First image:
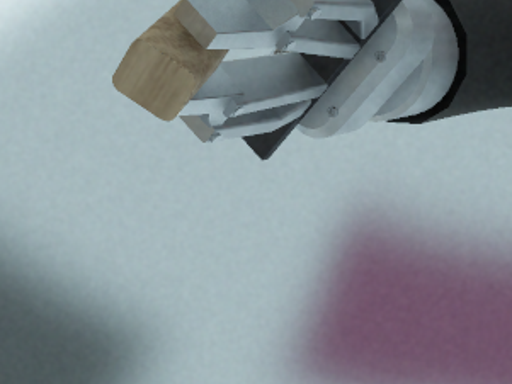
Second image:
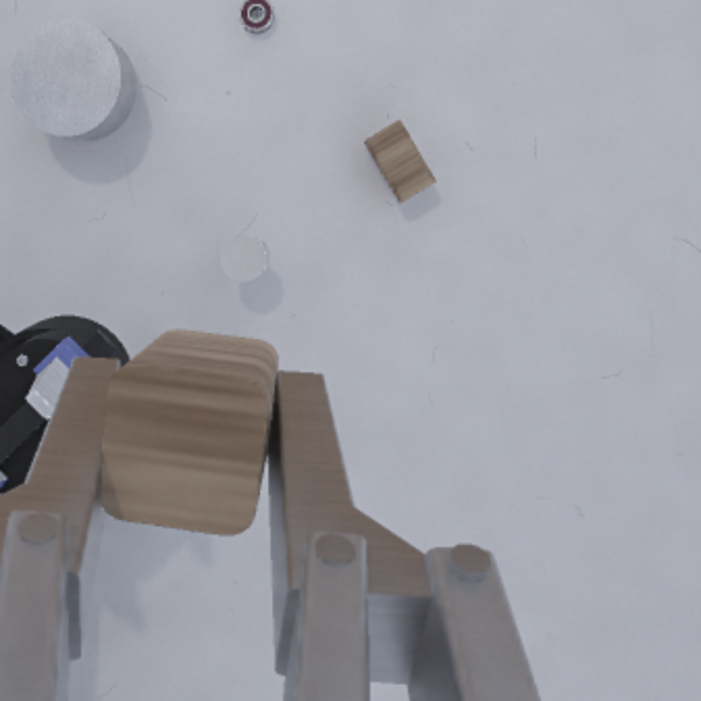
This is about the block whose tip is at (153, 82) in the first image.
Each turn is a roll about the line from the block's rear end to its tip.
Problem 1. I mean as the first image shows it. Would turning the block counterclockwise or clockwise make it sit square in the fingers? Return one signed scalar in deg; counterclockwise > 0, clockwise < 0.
-2
